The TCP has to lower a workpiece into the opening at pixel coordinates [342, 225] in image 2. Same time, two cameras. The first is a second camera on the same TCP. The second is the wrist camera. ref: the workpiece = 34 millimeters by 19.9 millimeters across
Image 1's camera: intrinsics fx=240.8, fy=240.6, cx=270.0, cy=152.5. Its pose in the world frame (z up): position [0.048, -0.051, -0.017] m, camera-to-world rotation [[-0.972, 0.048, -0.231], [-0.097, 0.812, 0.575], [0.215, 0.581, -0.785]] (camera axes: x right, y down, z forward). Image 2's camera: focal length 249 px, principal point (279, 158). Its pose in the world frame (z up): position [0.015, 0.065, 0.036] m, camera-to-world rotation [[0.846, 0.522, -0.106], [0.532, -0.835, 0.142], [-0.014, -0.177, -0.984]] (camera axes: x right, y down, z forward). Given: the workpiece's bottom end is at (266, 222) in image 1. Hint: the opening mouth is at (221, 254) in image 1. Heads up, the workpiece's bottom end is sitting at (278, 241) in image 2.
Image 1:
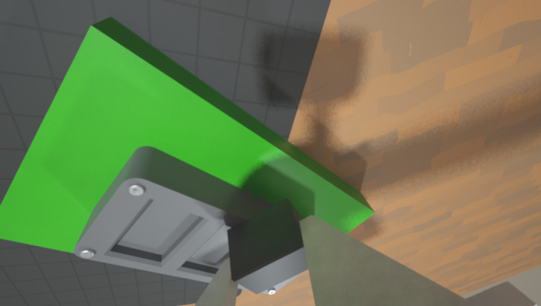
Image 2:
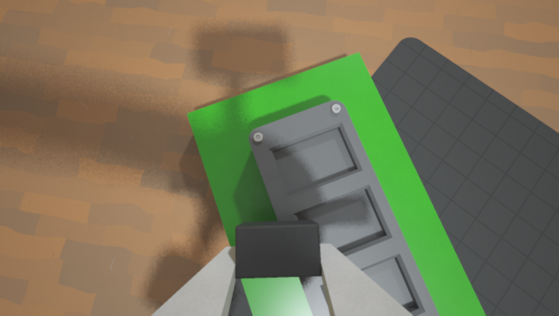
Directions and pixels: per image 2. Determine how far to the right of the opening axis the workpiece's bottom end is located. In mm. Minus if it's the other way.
-31.8
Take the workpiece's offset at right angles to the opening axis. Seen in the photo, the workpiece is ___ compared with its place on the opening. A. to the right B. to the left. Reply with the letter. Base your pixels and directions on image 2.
B
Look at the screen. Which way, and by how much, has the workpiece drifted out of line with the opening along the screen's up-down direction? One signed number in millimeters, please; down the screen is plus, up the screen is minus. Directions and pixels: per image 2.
+7.5 mm
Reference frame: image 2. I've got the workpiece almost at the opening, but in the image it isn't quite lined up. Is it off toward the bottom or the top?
bottom
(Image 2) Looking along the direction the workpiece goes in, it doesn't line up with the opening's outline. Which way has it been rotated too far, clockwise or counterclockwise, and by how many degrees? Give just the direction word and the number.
clockwise 18.9
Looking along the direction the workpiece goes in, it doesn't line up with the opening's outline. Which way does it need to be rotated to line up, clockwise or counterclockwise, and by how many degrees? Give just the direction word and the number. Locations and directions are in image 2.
counterclockwise 18.9
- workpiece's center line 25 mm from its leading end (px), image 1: (277, 269)
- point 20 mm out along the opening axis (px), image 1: (223, 293)
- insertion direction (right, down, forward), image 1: [-0.22, -0.58, 0.78]
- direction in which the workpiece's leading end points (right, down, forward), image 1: [-0.22, -0.58, 0.78]
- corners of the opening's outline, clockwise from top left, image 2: (296, 215), (367, 188), (388, 235), (315, 264)
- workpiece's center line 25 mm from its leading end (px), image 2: (277, 250)
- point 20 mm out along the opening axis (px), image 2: (353, 230)
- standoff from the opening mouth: 0.1 mm
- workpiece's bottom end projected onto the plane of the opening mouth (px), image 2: (278, 241)
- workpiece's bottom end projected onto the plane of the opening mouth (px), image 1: (266, 222)
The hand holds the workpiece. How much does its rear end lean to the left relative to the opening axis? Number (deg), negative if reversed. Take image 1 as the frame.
0.0
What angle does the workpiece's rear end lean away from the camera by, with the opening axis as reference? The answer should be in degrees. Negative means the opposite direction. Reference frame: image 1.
0.0
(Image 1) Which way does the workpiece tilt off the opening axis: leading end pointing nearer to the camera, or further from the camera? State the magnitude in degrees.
0.0°
